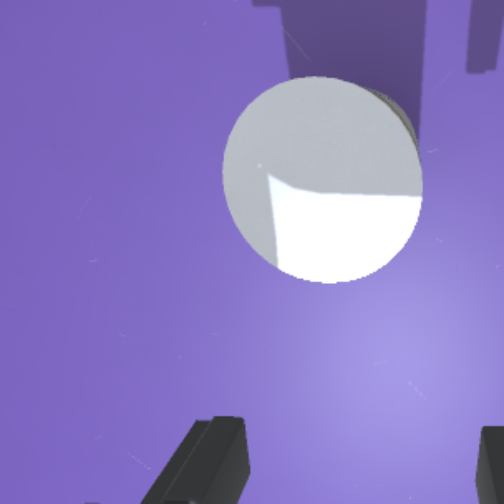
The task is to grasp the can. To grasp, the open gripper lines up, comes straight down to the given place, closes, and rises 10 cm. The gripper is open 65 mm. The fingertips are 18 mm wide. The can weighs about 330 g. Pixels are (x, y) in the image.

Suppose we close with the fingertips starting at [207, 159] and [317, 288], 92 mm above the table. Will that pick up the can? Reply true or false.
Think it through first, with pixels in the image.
Way in: clear.
The fingers overlap it by 30 mm from their tips.
They meet a corner or a slope.
That's too steep for friction to hold.
Answer: false
